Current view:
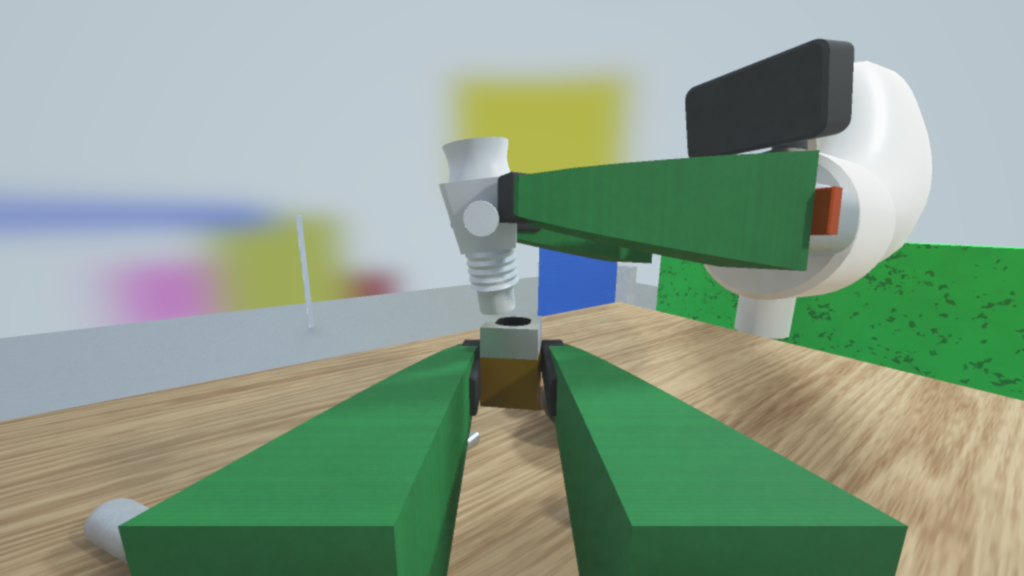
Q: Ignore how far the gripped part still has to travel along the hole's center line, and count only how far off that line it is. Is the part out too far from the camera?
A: No
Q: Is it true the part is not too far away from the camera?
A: Yes
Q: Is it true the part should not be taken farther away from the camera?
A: No
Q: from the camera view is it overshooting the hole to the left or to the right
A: to the left
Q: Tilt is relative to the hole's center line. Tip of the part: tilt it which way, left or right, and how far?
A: 8° to the left
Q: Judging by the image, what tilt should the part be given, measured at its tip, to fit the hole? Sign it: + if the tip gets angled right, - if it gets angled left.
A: -8°
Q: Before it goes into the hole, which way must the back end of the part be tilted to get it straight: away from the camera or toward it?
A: The back end must be tilted 6° away from the camera.
